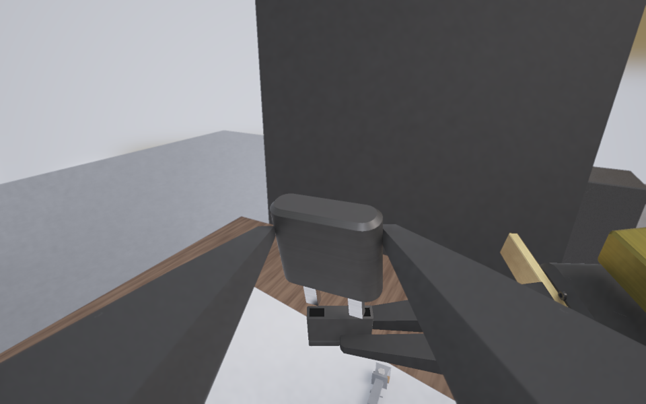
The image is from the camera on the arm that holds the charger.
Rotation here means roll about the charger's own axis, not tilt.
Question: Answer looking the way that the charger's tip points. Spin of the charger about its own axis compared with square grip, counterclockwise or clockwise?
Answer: Clockwise
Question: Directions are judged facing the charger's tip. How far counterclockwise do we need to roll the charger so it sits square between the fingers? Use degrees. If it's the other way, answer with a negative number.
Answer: -23
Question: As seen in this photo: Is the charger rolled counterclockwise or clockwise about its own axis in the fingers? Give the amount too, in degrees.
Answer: 23° clockwise
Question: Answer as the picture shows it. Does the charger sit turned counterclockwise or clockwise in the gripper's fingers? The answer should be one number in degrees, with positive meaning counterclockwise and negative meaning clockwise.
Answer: -23
